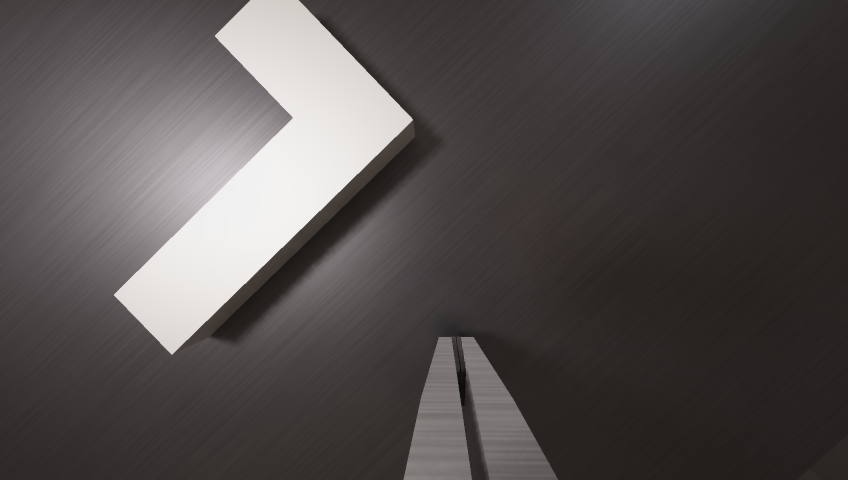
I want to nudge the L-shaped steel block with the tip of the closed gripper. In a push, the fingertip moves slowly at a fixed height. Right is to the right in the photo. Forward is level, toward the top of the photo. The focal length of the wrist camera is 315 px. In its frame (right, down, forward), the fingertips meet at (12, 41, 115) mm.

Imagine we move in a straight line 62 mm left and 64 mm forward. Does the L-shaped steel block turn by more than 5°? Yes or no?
No
